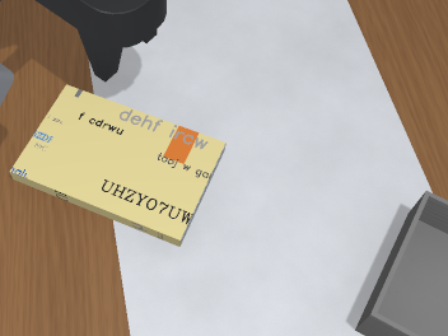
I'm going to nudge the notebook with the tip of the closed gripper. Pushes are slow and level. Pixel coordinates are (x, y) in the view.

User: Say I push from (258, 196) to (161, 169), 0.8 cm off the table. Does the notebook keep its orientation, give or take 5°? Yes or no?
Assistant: Yes
